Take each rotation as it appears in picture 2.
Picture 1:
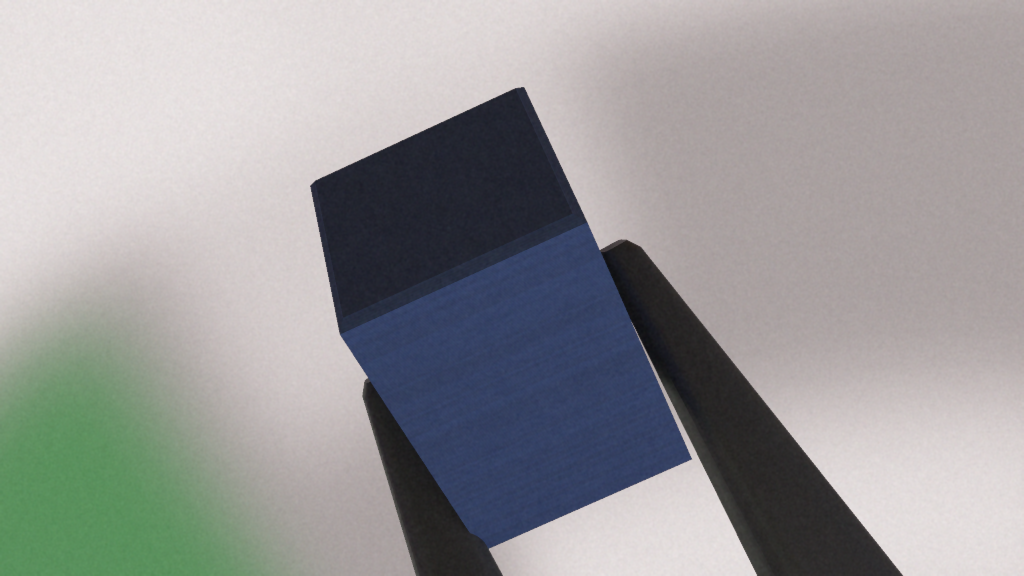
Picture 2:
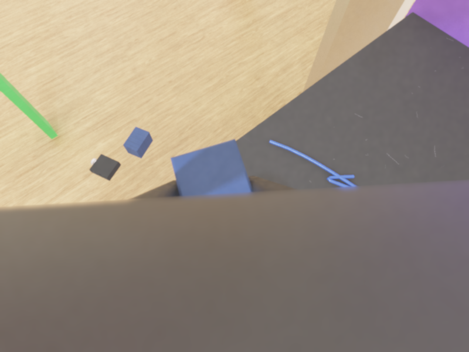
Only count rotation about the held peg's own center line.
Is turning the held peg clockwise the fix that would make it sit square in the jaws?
yes

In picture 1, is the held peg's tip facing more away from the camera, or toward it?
toward

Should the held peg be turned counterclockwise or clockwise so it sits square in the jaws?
clockwise
